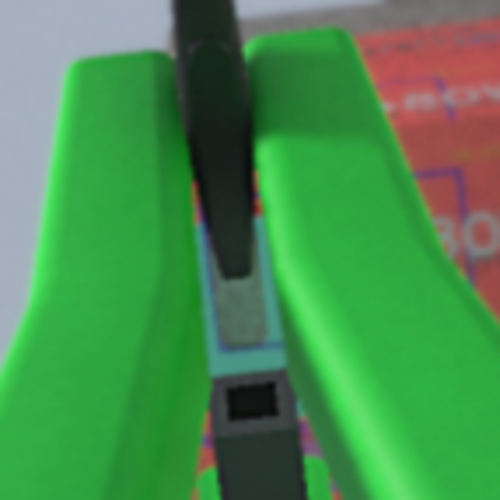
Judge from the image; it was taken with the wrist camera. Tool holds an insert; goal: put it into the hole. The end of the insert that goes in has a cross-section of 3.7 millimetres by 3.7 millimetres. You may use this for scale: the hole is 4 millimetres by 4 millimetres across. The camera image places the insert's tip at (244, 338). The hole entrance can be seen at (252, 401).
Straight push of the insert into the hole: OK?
Yes. It's lined up and straight, so push it straight in.
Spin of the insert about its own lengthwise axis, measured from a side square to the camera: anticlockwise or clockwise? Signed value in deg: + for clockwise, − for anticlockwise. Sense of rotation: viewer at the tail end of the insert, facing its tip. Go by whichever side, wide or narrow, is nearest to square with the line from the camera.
0
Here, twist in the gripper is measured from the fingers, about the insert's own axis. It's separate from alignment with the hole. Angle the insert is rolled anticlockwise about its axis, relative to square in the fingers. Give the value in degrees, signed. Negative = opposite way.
0
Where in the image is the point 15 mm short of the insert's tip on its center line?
(224, 175)
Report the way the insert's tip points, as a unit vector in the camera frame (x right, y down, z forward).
[0.11, 0.89, 0.45]
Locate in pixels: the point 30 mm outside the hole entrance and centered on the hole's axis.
(211, 71)
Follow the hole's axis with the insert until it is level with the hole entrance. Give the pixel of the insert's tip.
(252, 401)
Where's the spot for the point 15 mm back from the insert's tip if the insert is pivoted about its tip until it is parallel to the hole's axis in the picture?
(224, 175)
